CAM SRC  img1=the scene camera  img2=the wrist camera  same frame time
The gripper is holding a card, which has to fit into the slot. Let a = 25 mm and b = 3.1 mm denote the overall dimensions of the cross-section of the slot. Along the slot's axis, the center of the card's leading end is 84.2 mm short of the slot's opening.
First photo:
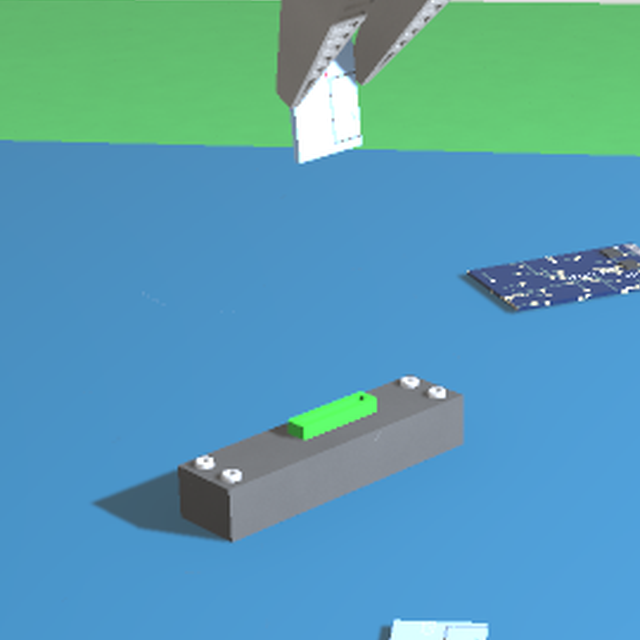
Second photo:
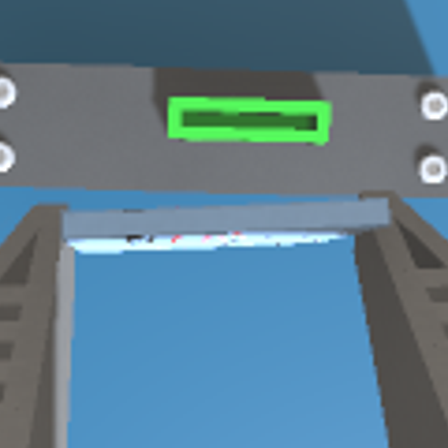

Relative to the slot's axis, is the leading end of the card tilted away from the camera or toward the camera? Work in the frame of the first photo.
Toward

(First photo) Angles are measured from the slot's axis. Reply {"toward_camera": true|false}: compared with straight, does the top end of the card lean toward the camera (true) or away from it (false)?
{"toward_camera": false}

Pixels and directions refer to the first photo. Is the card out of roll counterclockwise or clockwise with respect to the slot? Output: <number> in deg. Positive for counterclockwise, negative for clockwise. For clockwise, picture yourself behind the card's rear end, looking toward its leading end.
4

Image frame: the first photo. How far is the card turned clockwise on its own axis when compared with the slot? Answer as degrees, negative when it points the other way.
-4

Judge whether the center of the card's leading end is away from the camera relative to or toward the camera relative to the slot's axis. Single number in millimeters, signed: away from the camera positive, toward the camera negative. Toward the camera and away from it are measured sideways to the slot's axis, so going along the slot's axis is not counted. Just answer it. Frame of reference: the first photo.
-19.3

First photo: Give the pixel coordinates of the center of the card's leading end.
(328, 153)

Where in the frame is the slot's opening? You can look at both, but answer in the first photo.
(332, 408)

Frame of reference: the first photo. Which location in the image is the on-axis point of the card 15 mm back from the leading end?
(323, 99)

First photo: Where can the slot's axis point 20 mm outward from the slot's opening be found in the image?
(330, 346)

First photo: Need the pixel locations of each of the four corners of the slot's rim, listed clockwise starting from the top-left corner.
(297, 419), (360, 395), (367, 398), (304, 422)

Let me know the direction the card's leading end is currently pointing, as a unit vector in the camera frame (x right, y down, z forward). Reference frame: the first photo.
[0.10, 0.95, 0.30]

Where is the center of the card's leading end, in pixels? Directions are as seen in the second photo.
(200, 237)

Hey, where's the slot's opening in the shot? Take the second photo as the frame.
(249, 119)

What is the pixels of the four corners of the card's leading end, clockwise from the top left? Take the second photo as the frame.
(82, 231), (316, 222), (317, 242), (82, 252)

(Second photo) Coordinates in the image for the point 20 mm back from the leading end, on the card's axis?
(215, 227)

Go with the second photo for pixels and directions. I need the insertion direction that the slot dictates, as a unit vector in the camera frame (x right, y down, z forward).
[-0.02, 0.04, 1.00]

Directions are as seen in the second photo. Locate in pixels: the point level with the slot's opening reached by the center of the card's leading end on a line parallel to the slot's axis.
(182, 203)

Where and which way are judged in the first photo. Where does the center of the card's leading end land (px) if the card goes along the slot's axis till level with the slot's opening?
(338, 435)

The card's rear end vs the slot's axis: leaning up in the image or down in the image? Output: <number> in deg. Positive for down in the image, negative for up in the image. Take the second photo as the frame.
-7

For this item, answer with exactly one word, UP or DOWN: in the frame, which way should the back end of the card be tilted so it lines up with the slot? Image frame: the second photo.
DOWN
